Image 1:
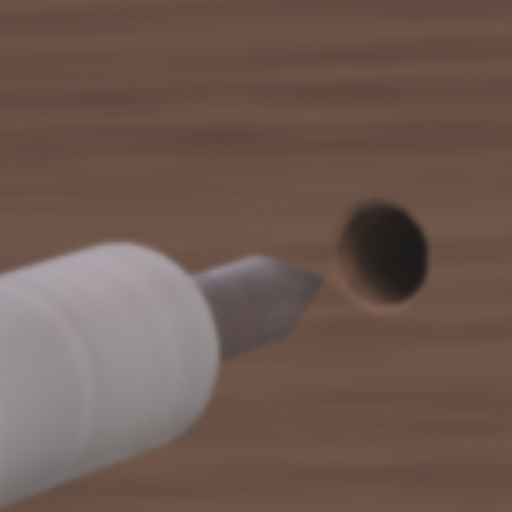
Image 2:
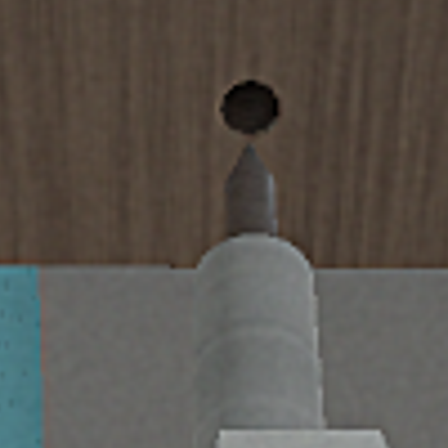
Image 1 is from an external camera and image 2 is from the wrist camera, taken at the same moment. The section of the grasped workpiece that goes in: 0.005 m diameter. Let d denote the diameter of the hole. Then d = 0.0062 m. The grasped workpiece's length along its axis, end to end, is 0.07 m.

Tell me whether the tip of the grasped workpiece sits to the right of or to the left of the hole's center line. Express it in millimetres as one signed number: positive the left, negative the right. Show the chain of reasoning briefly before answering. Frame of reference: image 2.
Tip at (248, 147), hole at (249, 109)
Gap along the axis ≈ 8.2 mm
Pushed straight in, it lands at (245, 109)
Its miss has a component of 3.6 px to the left
Scale that way ≈ 9.37 px/mm
Offset = 3.6 / 9.37 = 0.4 mm
Final answer: 0.4
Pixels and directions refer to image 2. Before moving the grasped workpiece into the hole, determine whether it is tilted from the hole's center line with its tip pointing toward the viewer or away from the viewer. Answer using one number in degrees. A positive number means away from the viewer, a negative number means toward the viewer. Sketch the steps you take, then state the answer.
If it were straight, the grasped workpiece would be seen about 29° from end-on
It's seen about 31° from end-on
Its tail end leans 31 - 29 = 2° away from the viewer, so its tip points toward the viewer
Final answer: -2
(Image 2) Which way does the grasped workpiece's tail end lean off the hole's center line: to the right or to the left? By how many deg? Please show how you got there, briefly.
Tip at (248, 147)
30 mm back along its center line: (254, 319)
If it were straight, that would be at (260, 309)
The difference has a component of 6.7 px to the left
At about 10.85 px/mm, that's 6.7 / 10.85 = 0.6 mm
Its tail end leans asin(0.6 / 30) = 1° that way, so its tip points to the right
Final answer: Left, 1°
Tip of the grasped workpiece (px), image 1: (317, 280)
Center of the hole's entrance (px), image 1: (380, 256)
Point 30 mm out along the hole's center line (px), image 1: (133, 325)
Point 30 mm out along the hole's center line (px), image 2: (260, 260)
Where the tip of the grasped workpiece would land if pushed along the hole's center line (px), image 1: (380, 262)
